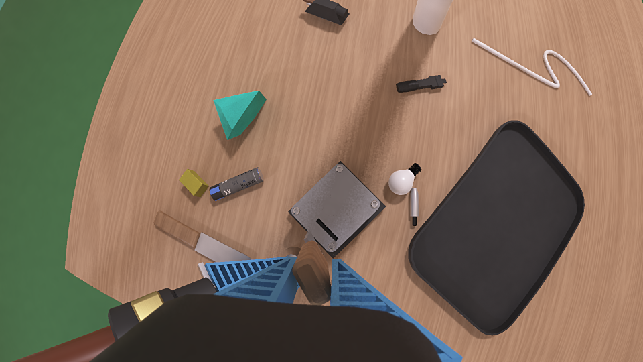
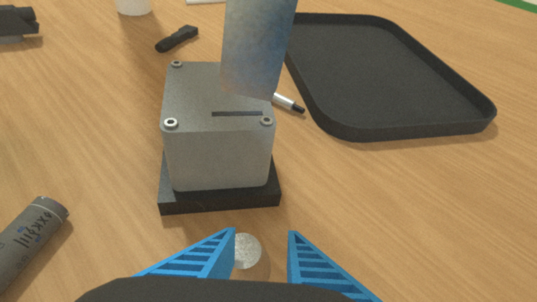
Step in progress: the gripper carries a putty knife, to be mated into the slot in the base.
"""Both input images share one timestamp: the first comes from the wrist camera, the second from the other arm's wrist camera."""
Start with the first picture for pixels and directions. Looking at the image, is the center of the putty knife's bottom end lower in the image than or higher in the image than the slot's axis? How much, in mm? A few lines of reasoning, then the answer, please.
Tip at [315, 242], slot at [327, 229]
Gap along the axis ≈ 20.6 mm
Pushed straight in, it lands at [318, 241]
Its miss has a component of 11.5 px toward the bottom of the picture
Scale that way ≈ 1.05 px/mm
Offset = 11.5 / 1.05 = 11.0 mm
Answer: 11.0 mm lower
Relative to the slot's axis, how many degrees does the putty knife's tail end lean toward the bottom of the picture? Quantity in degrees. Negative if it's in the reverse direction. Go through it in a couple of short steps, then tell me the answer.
Tip at [315, 242]
50 mm back along its center line: [315, 251]
If it were straight, that would be at [308, 248]
The difference has a component of 2.8 px toward the bottom of the picture
At about 1.4 px/mm, that's 2.8 / 1.4 = 2.0 mm
Its tail end leans asin(2.0 / 50) = 2° that way, so its tip points toward the top of the picture
Answer: +2
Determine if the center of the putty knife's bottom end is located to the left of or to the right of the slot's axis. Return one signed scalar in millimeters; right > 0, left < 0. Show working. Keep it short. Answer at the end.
Tip at [315, 242], slot at [327, 229]
Gap along the axis ≈ 20.6 mm
Pushed straight in, it lands at [318, 241]
Its miss has a component of 9.0 px left
Scale that way ≈ 1.06 px/mm
Offset = 9.0 / 1.06 = 8.5 mm
Answer: -8.5
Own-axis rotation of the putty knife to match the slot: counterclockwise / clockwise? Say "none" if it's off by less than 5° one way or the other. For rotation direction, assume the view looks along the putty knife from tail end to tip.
counterclockwise
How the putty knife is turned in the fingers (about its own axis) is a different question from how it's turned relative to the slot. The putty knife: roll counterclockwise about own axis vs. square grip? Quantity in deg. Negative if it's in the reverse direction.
+31
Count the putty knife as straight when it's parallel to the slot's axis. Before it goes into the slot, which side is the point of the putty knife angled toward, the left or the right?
It's angled toward the left.
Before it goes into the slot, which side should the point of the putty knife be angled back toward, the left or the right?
It should be angled back toward the right.
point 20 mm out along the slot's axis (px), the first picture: [325, 230]
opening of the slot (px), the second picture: [237, 113]
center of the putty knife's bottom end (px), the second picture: [246, 95]
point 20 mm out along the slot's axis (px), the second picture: [239, 80]
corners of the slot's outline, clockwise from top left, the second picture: [211, 111], [262, 110], [263, 115], [211, 116]
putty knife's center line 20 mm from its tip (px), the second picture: [253, 53]
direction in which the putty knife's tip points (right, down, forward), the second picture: [-0.19, 0.73, 0.66]
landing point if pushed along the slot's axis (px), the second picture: [244, 130]
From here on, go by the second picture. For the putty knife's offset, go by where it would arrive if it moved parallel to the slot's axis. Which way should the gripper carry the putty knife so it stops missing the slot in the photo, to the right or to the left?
It should carry it to the left.
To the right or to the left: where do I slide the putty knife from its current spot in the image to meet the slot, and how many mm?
To the left, 3.7 mm
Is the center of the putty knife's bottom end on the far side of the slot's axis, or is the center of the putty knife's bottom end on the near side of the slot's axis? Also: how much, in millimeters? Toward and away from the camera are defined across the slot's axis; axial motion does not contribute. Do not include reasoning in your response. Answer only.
13.3 mm to the near side
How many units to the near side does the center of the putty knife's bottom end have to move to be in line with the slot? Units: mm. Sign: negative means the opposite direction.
-13.3
